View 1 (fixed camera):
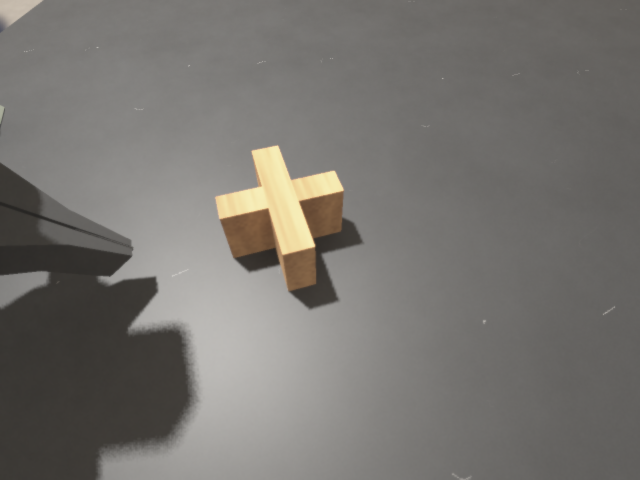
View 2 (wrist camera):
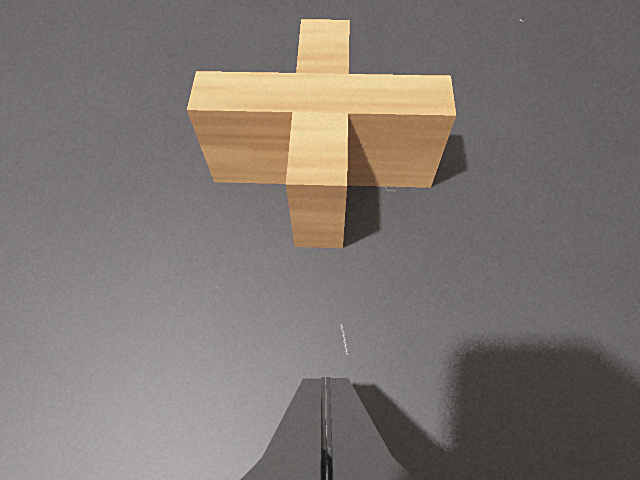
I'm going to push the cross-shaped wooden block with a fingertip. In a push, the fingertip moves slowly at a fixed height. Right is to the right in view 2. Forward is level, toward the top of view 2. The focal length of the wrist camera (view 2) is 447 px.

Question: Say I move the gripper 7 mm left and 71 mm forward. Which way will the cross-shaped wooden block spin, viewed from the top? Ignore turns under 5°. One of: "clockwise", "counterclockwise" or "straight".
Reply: clockwise
